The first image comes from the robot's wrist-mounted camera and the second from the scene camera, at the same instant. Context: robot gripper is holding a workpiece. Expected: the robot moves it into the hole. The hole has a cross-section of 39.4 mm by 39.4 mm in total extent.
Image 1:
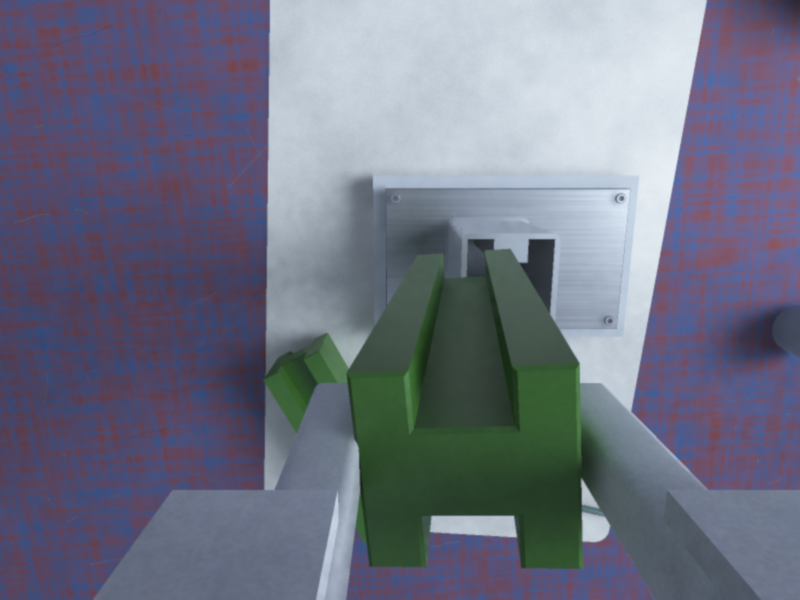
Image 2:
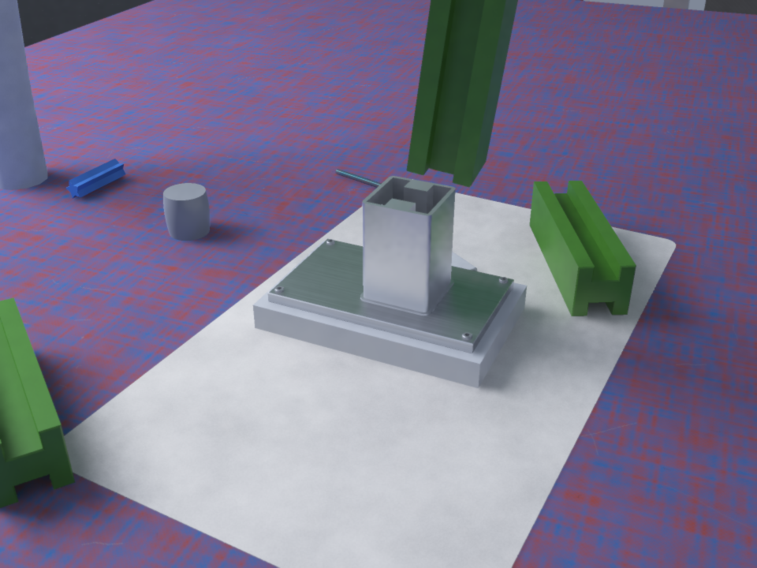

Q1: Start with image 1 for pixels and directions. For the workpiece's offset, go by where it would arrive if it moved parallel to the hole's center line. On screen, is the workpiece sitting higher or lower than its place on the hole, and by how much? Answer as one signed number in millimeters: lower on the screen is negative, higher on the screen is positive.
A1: -2 mm
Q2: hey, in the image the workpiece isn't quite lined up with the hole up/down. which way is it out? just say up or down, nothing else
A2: down
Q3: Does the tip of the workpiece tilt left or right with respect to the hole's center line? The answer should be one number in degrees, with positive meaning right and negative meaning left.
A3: 7
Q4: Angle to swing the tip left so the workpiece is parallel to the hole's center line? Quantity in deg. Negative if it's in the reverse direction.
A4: 7
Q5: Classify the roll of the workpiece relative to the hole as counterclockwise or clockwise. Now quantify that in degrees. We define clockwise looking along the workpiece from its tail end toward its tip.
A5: Counterclockwise, 5°
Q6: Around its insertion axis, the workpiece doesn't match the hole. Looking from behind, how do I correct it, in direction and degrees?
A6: Clockwise by 5°
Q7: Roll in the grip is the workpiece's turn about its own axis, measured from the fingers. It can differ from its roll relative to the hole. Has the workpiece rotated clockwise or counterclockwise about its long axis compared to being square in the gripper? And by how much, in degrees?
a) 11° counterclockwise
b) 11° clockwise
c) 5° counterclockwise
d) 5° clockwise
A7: c
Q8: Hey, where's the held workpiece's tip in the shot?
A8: x=466, y=296
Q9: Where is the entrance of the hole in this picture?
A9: x=509, y=282
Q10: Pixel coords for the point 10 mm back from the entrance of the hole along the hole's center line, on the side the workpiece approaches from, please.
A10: x=513, y=286
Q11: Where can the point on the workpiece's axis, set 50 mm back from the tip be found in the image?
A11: x=466, y=330
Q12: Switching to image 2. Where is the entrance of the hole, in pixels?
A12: x=409, y=194
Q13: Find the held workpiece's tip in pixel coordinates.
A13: x=446, y=167
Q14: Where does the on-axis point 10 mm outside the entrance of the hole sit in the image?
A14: x=409, y=179
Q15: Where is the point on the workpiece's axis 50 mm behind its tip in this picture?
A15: x=460, y=85
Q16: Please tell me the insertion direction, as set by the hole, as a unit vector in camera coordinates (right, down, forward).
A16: [0.00, 0.86, 0.51]
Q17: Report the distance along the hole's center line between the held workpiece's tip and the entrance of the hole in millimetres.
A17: 21 mm
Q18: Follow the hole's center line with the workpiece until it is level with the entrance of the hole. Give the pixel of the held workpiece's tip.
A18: x=445, y=200
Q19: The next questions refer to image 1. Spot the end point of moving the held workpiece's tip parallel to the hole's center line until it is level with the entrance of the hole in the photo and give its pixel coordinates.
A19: x=460, y=286
